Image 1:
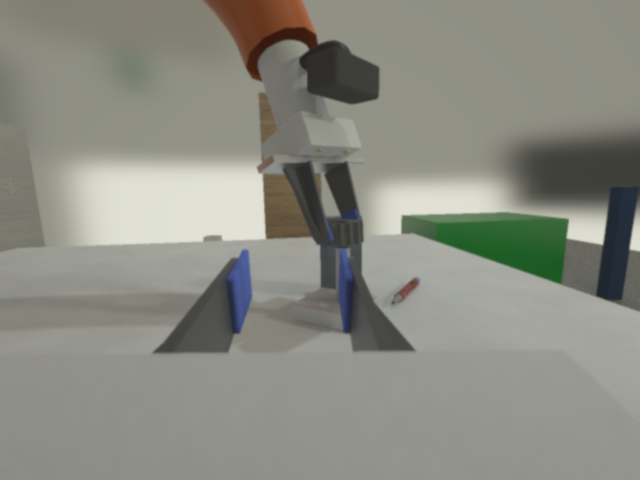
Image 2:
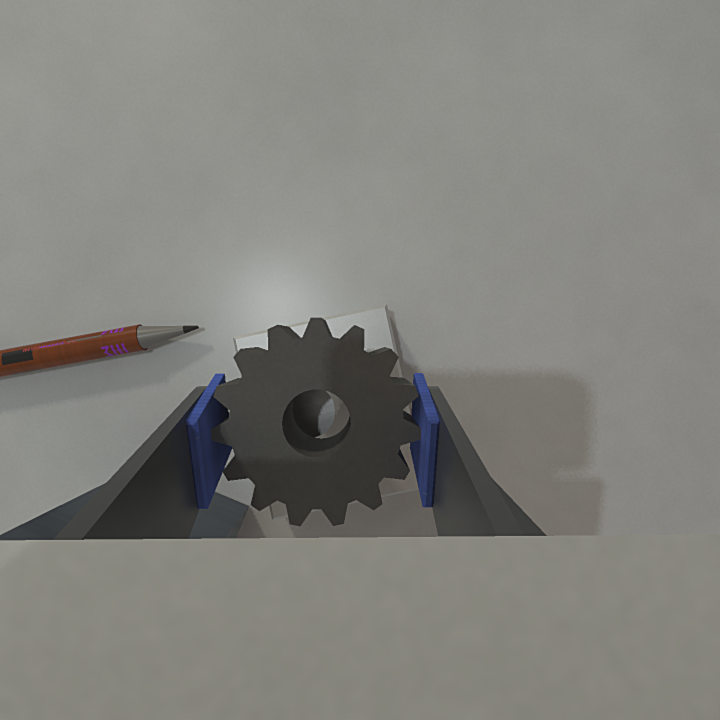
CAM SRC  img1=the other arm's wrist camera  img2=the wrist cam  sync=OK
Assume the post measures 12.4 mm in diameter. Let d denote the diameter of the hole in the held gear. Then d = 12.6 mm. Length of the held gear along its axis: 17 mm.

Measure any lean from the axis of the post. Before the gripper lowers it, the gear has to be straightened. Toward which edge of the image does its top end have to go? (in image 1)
Right
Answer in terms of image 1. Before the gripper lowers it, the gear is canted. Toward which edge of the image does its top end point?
Left
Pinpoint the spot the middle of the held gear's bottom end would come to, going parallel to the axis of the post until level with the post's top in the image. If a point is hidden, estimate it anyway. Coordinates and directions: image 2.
(323, 407)
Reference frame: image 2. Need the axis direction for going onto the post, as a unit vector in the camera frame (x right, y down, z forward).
[0.01, -0.01, 1.00]
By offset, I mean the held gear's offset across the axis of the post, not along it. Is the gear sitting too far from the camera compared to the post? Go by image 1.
No
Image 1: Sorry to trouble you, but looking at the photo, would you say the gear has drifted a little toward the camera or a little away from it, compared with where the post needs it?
toward
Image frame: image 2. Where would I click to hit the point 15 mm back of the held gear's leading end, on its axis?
(317, 421)
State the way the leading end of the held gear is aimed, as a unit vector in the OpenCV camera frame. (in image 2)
[-0.02, -0.05, 1.00]
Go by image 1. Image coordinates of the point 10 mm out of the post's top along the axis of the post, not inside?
(342, 235)
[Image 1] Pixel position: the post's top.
(342, 247)
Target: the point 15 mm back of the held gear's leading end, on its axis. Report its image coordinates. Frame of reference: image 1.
(340, 224)
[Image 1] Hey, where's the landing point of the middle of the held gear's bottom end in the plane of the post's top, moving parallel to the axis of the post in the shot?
(341, 248)
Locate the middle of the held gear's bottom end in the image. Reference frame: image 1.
(341, 242)
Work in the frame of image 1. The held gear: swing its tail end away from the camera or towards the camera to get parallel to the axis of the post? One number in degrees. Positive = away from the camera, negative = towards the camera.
0
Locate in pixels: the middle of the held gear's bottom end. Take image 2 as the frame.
(321, 409)
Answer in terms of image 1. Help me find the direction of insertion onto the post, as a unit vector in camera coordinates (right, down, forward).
[0.02, 0.99, 0.17]
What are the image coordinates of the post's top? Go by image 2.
(307, 411)
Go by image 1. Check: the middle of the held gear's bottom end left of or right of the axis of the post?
left
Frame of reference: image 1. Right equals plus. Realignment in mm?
1.5 mm
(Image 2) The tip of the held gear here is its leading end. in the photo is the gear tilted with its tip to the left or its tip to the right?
left
